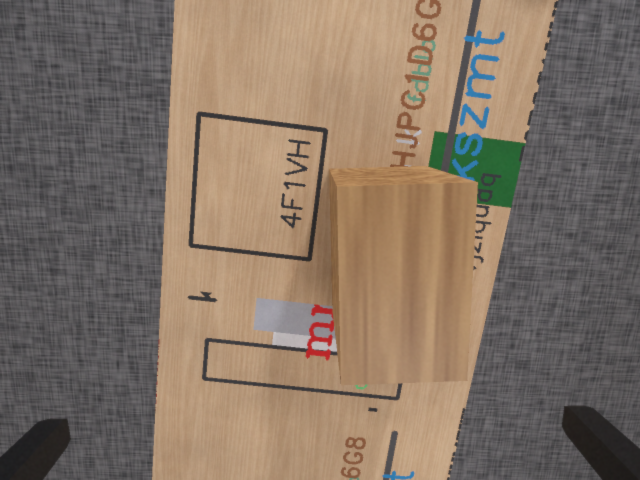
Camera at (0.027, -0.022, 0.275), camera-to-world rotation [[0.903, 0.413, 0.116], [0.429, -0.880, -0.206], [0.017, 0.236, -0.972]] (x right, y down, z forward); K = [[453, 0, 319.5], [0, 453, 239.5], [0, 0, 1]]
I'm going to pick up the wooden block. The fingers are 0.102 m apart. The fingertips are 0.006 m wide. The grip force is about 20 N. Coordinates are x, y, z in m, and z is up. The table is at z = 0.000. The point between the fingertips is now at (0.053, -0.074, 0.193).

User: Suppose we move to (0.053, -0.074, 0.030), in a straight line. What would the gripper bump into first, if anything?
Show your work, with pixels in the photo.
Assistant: Path of the gripper's tip: (317, 422) to (314, 238)
Height above the table: 0.193 m to 0.030 m
After 0.105 m, a finger hits the wooden block at (441, 262).
Answer: The wooden block

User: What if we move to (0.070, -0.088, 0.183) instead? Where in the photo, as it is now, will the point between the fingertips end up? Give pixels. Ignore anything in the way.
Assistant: (355, 465)

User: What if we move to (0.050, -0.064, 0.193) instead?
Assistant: (325, 376)
